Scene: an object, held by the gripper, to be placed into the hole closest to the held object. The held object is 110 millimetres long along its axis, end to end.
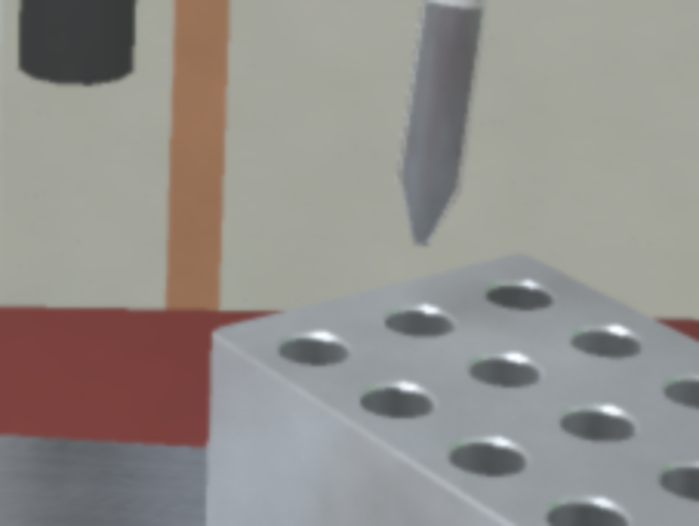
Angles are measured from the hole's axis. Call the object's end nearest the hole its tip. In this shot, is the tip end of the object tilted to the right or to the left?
It's tilted to the left.

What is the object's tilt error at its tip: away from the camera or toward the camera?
The tip is off by 7.7° toward the camera.

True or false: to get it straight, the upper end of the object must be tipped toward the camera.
True
